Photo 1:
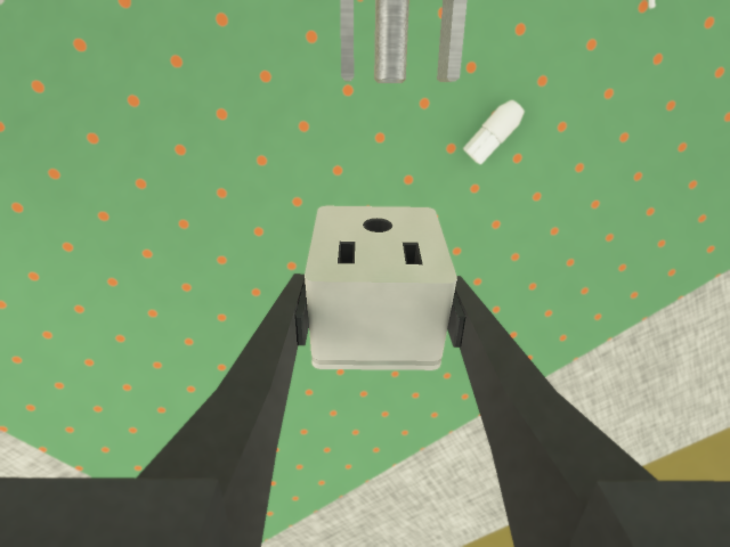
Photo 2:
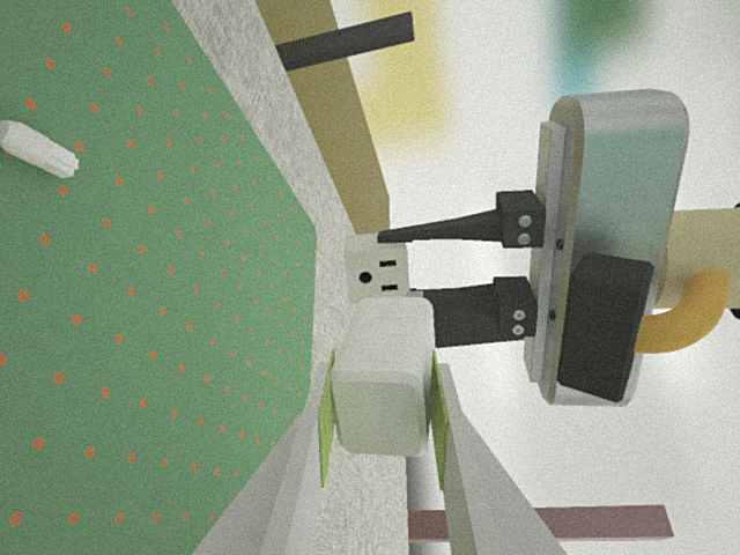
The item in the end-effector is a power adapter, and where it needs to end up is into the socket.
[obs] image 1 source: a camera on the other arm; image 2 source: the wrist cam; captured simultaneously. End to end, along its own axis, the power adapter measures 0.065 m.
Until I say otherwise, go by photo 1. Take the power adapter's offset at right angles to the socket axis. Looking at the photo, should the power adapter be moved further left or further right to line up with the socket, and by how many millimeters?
Further left, 1.2 mm
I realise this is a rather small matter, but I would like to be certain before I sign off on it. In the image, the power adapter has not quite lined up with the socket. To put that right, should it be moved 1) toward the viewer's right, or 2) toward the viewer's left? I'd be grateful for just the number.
2
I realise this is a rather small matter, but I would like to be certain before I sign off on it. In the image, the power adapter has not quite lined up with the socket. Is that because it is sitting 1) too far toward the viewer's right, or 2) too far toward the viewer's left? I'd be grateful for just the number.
1
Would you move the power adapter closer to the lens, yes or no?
No
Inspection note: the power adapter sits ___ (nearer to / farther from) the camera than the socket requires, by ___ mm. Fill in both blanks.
Nearer to, 9.9 mm
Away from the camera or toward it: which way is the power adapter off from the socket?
toward
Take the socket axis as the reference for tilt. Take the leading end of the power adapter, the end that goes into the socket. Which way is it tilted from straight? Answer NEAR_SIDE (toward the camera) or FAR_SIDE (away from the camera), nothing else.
NEAR_SIDE
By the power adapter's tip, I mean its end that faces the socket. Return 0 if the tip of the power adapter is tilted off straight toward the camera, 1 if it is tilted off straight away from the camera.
0
